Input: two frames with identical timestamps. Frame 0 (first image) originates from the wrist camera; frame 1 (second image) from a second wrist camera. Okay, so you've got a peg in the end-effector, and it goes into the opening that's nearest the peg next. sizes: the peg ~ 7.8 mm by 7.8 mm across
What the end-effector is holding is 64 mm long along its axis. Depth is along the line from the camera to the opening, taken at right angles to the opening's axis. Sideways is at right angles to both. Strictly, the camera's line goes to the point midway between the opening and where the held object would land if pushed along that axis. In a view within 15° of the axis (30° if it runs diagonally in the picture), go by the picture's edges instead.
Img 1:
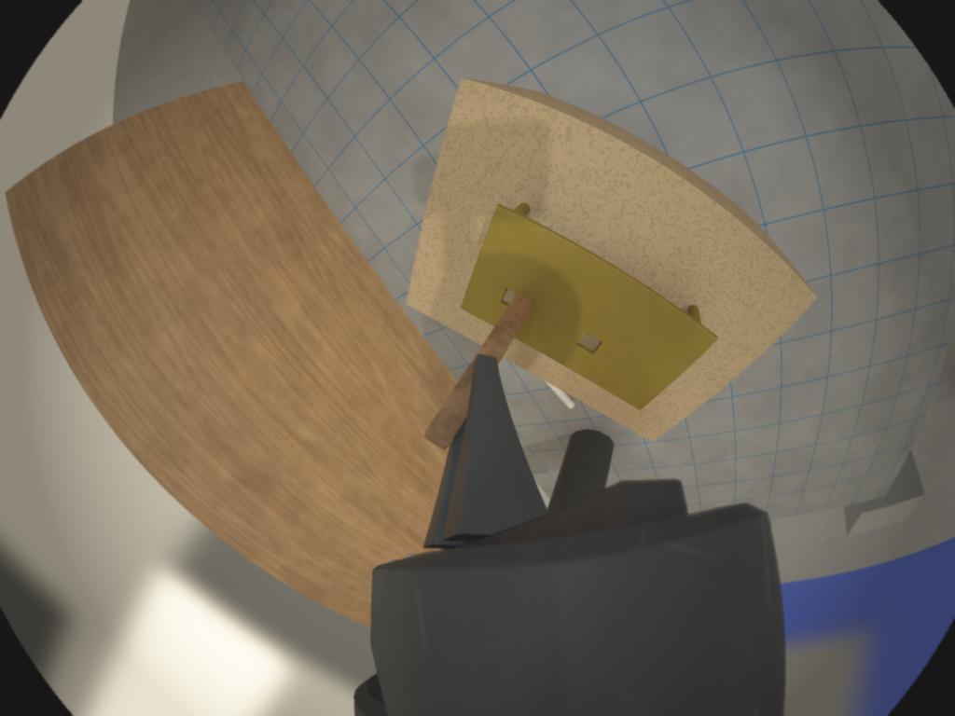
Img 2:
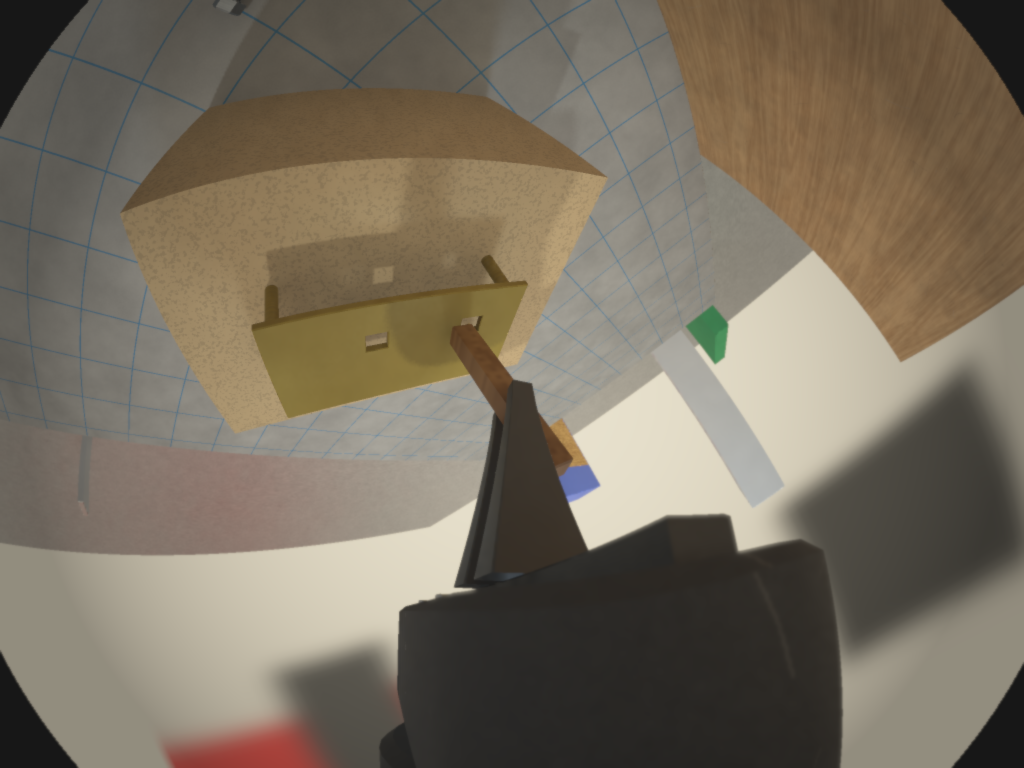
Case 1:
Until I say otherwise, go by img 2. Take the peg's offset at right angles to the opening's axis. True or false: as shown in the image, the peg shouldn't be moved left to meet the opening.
True
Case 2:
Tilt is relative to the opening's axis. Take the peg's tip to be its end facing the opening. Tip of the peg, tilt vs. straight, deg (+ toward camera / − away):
-9°
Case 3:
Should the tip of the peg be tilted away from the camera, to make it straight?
No
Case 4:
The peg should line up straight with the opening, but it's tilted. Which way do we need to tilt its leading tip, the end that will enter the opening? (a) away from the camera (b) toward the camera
b
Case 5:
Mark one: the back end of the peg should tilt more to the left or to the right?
left
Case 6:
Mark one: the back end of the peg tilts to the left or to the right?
right
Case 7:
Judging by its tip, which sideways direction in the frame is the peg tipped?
Left
